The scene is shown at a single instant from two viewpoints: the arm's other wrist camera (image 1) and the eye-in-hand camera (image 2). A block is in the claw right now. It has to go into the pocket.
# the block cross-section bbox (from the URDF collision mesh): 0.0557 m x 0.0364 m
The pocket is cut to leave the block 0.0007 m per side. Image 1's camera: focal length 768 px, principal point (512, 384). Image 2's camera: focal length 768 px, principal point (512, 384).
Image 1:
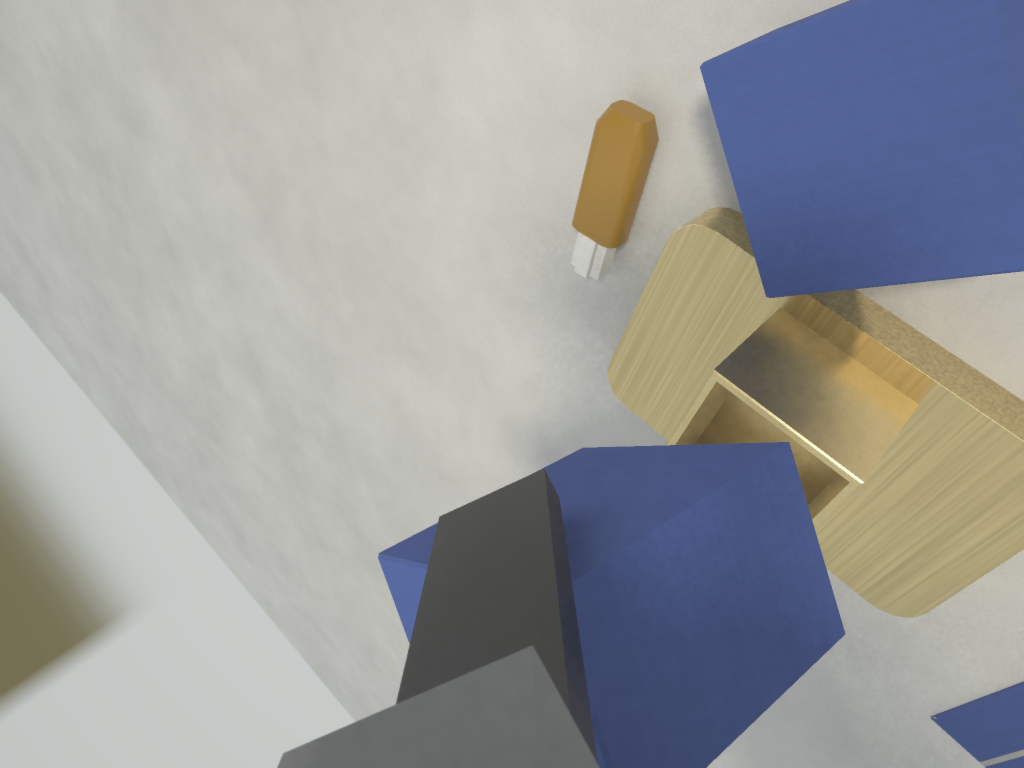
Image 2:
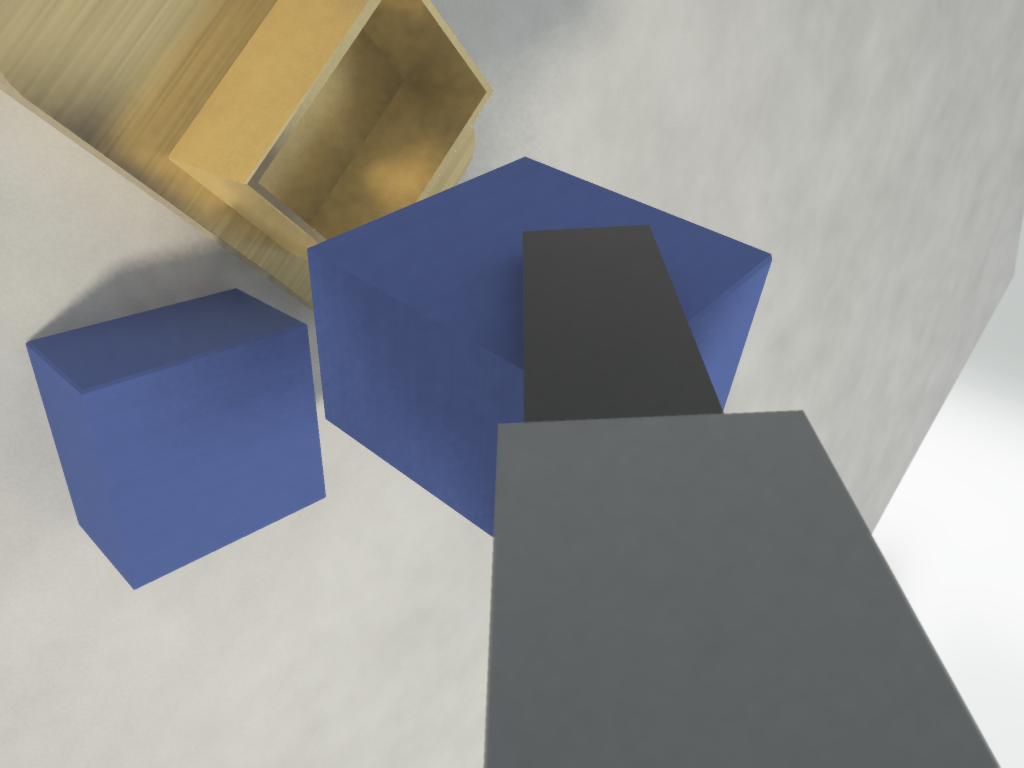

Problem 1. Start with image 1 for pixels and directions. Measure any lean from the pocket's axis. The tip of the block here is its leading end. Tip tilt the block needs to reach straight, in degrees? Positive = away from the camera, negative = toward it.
-3°
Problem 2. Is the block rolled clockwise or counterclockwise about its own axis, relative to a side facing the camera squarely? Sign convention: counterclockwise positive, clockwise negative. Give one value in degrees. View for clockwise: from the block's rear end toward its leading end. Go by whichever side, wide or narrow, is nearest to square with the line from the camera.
-28
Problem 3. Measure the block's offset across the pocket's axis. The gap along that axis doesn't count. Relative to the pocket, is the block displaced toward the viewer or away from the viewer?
Toward the viewer
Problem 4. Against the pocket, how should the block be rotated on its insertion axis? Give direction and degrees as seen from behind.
Anticlockwise 38°
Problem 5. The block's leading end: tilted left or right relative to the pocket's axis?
right
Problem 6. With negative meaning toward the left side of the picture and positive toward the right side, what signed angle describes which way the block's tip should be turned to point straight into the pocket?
-11°
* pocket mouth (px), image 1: (729, 493)
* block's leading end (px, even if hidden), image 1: (698, 527)
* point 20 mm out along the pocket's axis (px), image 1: (690, 538)
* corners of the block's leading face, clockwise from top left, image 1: (587, 449), (789, 444), (843, 628), (632, 587)
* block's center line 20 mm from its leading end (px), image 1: (632, 572)
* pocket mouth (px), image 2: (384, 132)
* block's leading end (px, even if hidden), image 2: (426, 281)
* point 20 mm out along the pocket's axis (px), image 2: (440, 144)
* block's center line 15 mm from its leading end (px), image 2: (483, 311)
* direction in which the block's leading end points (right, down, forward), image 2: [-0.77, -0.44, 0.46]
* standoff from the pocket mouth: 39.9 mm
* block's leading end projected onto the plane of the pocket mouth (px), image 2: (313, 237)
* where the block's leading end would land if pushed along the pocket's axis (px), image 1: (785, 427)
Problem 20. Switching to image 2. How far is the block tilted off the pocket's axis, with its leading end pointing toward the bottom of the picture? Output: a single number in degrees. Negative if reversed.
-7
